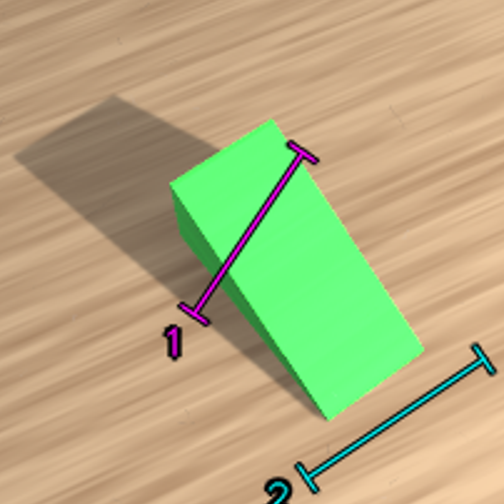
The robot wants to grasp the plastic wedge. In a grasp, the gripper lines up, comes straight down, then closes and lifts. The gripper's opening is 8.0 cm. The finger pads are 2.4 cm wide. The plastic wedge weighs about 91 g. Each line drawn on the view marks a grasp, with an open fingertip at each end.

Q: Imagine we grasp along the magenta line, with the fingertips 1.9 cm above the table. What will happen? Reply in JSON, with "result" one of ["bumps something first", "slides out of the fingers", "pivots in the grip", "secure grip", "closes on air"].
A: {"result": "secure grip"}
